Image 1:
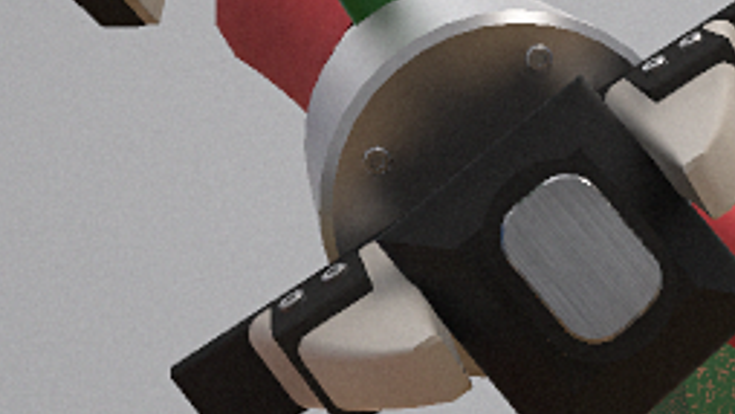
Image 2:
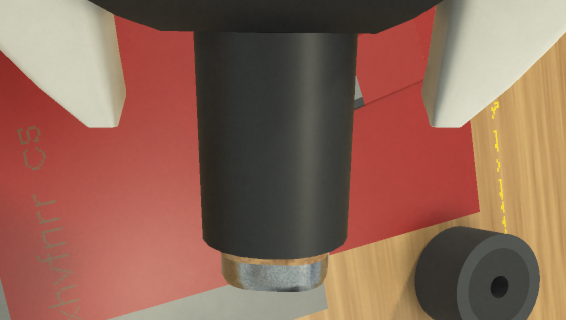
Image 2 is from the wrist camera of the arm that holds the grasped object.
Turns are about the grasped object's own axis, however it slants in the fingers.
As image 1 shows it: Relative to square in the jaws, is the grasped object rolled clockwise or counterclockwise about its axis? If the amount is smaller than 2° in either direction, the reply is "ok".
Counterclockwise
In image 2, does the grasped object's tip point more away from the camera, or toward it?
Away
